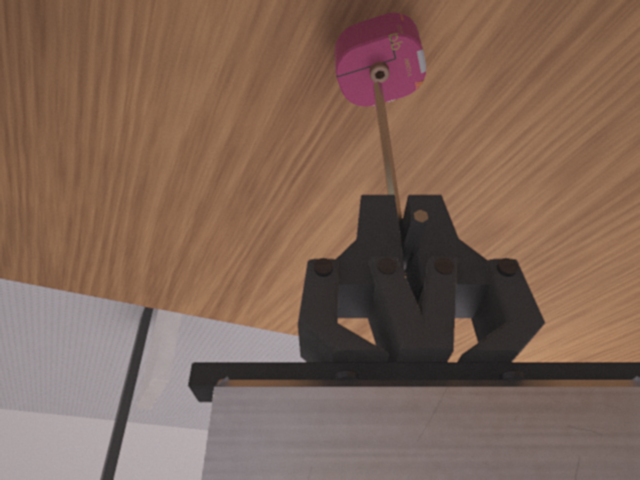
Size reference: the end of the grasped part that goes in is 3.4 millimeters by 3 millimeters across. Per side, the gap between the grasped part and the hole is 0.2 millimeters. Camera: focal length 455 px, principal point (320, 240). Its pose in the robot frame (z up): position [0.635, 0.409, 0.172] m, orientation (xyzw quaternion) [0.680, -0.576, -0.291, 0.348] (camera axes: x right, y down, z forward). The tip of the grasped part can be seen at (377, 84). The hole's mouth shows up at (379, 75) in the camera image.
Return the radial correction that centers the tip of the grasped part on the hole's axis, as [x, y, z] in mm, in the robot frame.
[-1.7, -2.1, 0.0]
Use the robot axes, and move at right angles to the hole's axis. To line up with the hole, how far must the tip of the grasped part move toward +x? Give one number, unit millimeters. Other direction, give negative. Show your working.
Move to the right ≈ 1.3 mm, along [0.38, -0.93, 0.00]
Move away from the viewer ≈ 2.4 mm, along [-0.93, -0.38, 0.00]
x: 1.3 × 0.38 + 2.4 × -0.93 = -1.7 mm
Answer: -1.7
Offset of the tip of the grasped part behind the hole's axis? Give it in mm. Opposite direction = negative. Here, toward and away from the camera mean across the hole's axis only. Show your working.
Tip at (377, 84), hole at (379, 75)
Gap along the axis ≈ 8.8 mm
Pushed straight in, it lands at (375, 70)
Its miss has a component of 5.7 px toward the viewer
Scale that way ≈ 2.38 px/mm
Offset = 5.7 / 2.38 = 2.4 mm
Answer: -2.4
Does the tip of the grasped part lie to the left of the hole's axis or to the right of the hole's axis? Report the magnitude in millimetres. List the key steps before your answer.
Tip at (377, 84), hole at (379, 75)
Gap along the axis ≈ 8.8 mm
Pushed straight in, it lands at (375, 70)
Its miss has a component of 3.6 px to the left
Scale that way ≈ 2.78 px/mm
Offset = 3.6 / 2.78 = 1.3 mm
Answer: left, 1.3 mm
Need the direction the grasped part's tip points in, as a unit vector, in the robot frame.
[0.10, 0.05, -0.99]
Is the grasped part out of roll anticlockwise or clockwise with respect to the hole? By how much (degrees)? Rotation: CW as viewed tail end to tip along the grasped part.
Can't tell exactly from this view: probably between 25° clockwise and 5° anticlockwise. A closer look or another angle would help.
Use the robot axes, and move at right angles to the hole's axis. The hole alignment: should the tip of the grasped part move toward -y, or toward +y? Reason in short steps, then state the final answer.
Move to the right ≈ 1.3 mm, along [0.38, -0.93, 0.00]
Move away from the viewer ≈ 2.4 mm, along [-0.93, -0.38, 0.00]
y: 1.3 × -0.93 + 2.4 × -0.38 = -2.1 mm
Answer: -y
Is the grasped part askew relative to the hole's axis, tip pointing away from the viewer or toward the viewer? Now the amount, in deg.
toward, 6°
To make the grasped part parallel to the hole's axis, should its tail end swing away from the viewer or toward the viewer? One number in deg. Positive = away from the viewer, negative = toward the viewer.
-6
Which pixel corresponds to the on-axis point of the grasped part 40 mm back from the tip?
(390, 174)
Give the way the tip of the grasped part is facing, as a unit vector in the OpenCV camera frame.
[-0.04, -0.86, 0.50]
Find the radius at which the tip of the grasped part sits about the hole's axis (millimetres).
2.7 mm
